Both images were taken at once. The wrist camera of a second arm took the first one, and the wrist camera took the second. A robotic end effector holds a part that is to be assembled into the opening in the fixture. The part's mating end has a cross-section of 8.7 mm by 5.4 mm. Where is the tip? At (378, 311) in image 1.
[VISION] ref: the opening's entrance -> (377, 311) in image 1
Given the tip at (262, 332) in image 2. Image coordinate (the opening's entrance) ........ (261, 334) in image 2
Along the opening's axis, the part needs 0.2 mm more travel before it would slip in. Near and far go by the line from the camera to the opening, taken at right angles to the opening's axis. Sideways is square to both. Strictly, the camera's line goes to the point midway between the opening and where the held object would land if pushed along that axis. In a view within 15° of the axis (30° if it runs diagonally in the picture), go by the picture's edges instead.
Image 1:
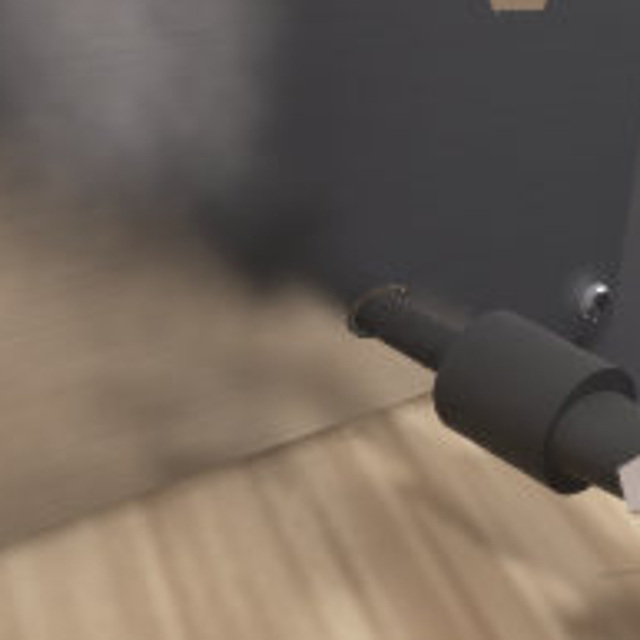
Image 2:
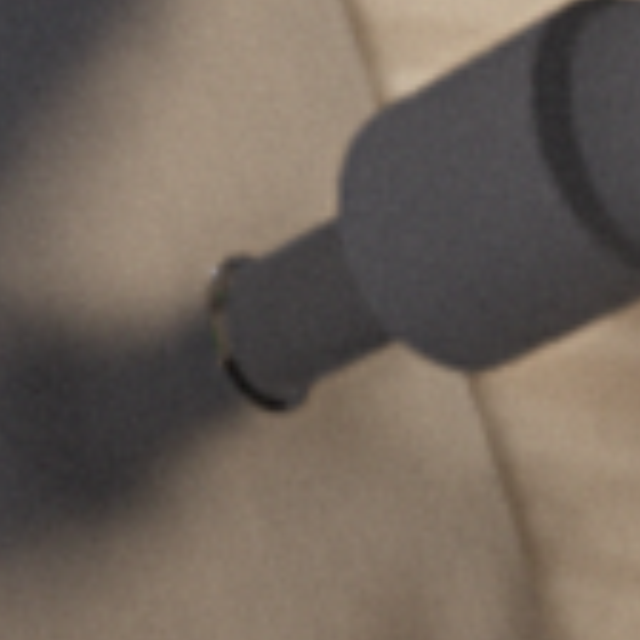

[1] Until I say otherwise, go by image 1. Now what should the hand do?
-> Roll the part 8° counterclockwise, as seen from its tail end. Then push it straight in.
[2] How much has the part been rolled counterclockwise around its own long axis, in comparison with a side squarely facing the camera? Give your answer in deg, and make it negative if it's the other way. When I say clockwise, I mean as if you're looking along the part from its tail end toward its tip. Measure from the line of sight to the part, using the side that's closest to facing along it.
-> 24
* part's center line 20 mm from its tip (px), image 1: (489, 374)
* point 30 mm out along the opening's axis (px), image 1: (550, 408)
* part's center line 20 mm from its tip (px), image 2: (460, 228)
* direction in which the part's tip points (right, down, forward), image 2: [-0.70, 0.32, 0.64]
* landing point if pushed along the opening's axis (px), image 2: (261, 333)
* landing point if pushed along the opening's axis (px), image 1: (377, 311)
